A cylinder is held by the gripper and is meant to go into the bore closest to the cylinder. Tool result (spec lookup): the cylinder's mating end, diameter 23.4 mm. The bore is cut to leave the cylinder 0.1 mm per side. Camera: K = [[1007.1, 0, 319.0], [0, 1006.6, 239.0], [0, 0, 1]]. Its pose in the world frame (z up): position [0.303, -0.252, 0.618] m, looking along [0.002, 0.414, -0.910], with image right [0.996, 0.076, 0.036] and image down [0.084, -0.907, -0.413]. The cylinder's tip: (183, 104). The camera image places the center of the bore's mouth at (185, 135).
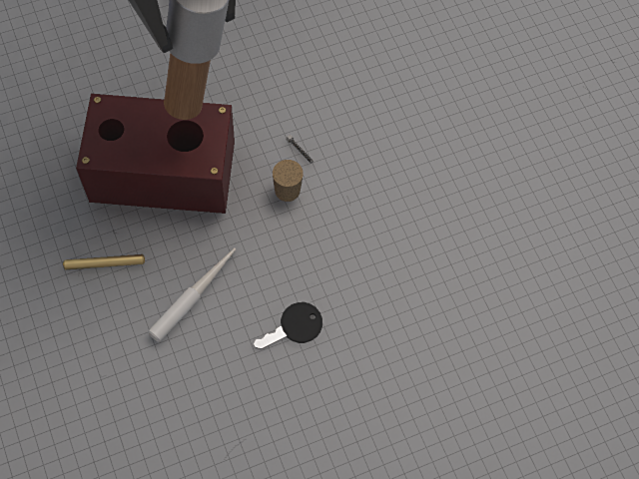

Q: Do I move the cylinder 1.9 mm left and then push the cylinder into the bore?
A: Not yet. Tilt the cylinder's tail end 11 degrees left and 4 degrees closer to the camera, pivoting on its leading end. Then make that move, and push it straight in.
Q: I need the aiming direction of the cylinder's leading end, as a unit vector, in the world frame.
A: [-0.16, -0.11, -0.98]
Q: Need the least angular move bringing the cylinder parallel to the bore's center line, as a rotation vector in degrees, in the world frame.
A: [6, -9, 0]
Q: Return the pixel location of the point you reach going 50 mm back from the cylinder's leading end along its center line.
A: (191, 51)
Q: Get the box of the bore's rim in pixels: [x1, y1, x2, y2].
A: [166, 120, 203, 151]
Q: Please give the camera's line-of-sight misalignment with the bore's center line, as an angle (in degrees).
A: 31 degrees
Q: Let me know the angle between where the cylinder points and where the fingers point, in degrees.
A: 25 degrees
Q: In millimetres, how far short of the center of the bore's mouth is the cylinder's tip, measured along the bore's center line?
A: 37.8 mm
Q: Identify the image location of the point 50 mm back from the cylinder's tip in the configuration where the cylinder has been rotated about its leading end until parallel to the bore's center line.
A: (175, 57)
